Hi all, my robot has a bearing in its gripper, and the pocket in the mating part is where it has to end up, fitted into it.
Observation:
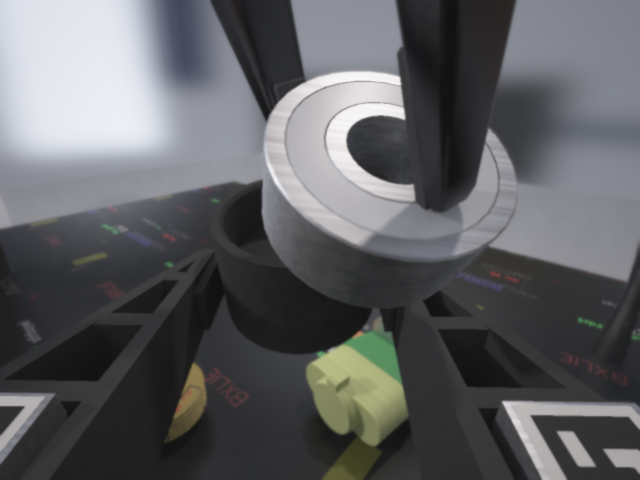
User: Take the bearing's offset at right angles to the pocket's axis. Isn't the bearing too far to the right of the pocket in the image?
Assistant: Yes

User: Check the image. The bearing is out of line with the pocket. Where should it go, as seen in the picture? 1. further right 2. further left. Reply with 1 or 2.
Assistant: 2

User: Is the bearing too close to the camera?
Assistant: Yes.

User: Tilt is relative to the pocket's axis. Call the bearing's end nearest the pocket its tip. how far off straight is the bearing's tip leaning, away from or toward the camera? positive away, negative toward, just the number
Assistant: +21°

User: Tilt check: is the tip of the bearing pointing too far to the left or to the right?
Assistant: left

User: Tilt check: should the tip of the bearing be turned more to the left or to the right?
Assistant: right
